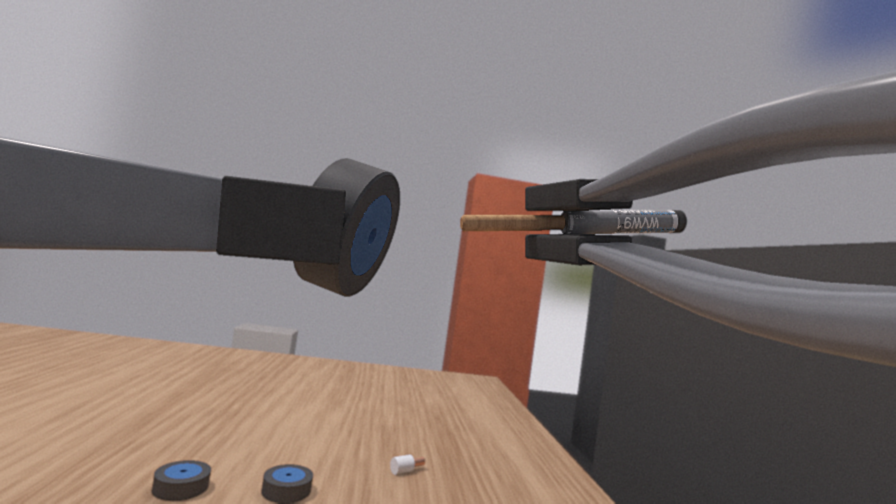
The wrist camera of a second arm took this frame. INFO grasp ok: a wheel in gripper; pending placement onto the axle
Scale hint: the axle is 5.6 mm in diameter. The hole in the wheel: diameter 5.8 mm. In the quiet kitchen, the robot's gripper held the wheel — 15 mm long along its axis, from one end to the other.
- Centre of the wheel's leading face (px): (372, 236)
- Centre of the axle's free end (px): (461, 223)
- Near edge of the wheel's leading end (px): (346, 225)
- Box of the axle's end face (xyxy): [459, 217, 462, 229]
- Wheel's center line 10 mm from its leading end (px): (346, 226)
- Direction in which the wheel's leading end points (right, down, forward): [0.92, 0.33, -0.19]
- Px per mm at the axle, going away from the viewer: 0.7
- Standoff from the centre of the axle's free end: 29 mm
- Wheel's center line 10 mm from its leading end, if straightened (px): (341, 236)
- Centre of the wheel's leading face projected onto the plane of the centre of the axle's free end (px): (457, 234)
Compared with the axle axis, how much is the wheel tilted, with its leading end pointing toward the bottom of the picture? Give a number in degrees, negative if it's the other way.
+19
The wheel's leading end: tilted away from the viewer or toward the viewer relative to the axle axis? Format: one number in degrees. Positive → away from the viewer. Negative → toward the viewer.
-26
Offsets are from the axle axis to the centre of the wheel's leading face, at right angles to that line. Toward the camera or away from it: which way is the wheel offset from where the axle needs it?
Away
